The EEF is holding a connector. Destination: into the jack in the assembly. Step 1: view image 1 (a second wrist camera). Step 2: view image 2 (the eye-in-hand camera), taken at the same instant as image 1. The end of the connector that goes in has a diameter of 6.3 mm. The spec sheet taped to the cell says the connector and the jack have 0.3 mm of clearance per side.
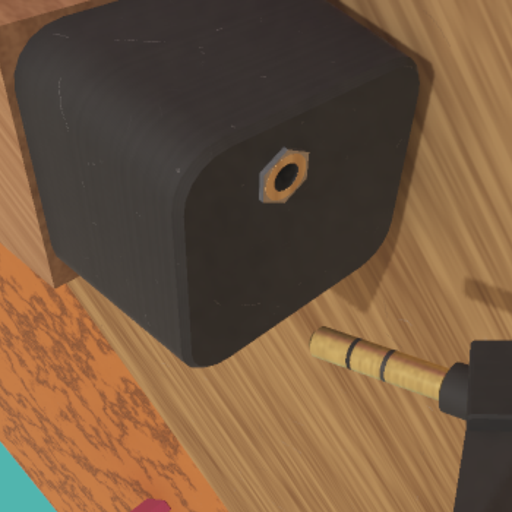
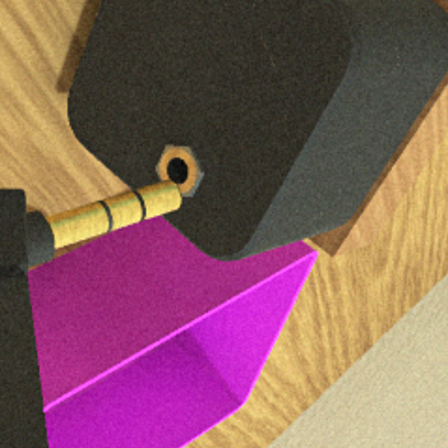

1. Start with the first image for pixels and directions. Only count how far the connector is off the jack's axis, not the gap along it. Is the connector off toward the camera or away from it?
toward

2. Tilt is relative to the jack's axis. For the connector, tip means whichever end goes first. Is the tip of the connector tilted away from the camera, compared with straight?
Yes

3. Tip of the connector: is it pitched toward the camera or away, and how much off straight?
Away, 8.1°

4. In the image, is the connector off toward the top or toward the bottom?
Bottom

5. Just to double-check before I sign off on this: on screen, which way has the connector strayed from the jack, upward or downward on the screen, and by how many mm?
Downward, 22.3 mm

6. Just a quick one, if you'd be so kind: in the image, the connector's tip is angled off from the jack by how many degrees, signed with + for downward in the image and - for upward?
+17.5°

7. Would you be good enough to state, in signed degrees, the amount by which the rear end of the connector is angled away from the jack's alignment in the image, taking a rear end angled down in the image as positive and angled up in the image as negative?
-17.5°

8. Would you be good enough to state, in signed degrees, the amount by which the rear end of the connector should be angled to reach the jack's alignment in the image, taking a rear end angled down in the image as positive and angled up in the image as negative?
+17.5°
